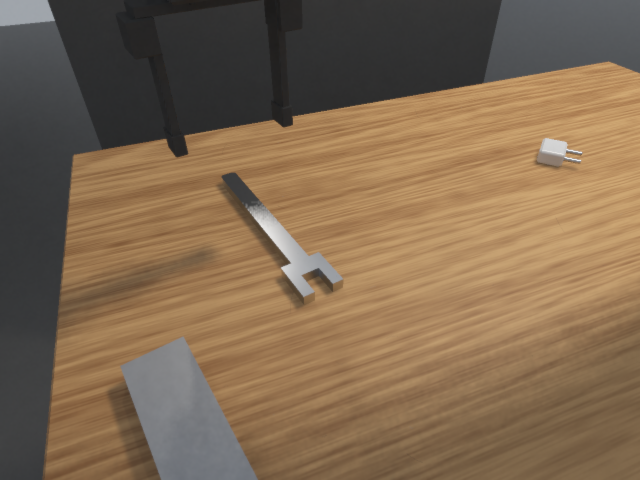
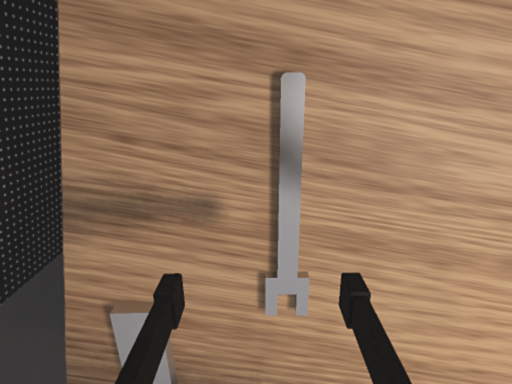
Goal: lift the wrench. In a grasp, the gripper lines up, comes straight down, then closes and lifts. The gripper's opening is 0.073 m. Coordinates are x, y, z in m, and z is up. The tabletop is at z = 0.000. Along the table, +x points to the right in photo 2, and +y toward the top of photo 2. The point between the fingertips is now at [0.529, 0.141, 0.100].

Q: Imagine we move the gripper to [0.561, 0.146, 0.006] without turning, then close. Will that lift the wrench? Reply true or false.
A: true

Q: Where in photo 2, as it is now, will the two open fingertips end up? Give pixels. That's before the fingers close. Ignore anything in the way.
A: [255, 206] and [353, 205]

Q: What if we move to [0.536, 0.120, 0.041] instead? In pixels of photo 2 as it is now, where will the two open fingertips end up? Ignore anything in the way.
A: [216, 262] and [326, 262]

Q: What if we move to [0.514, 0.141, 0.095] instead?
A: [156, 283] and [306, 282]

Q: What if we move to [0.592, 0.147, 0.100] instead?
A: [319, 280] and [478, 279]

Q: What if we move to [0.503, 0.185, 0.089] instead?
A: [127, 193] and [286, 192]

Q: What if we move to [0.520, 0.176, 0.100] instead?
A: [157, 222] and [325, 220]

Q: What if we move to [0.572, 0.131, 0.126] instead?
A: [278, 350] and [462, 350]

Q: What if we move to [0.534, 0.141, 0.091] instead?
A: [199, 279] and [347, 278]

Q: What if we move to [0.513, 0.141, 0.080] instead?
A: [163, 266] and [300, 265]
